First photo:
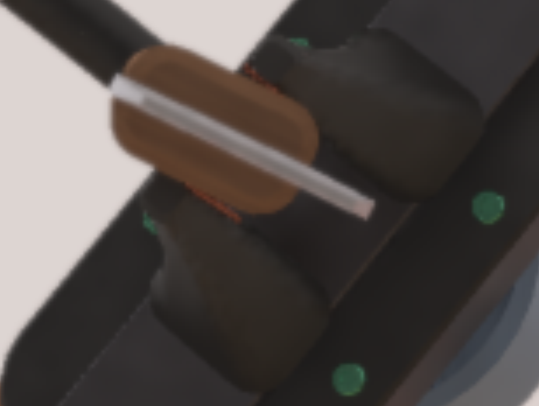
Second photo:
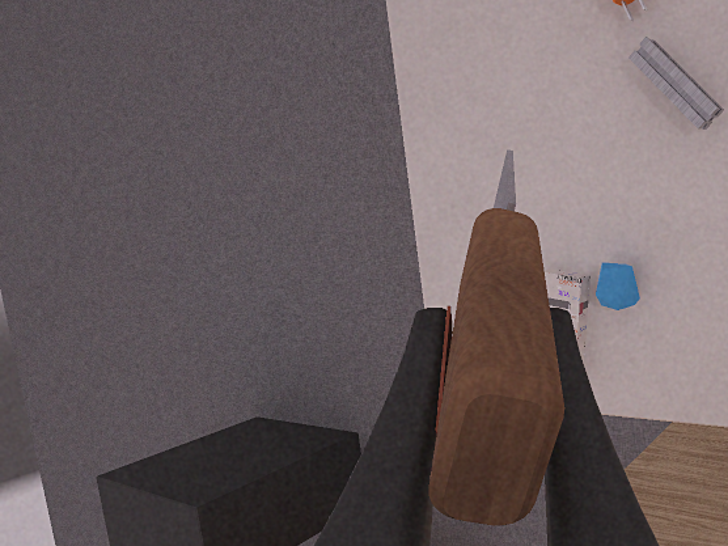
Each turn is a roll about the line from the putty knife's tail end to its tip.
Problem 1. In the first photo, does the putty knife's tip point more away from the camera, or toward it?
toward
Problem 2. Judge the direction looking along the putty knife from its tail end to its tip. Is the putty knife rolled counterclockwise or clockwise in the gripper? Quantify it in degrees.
clockwise, 13°
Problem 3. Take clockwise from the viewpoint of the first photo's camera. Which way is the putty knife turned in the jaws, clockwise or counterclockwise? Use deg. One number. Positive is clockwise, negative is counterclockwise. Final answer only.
-13
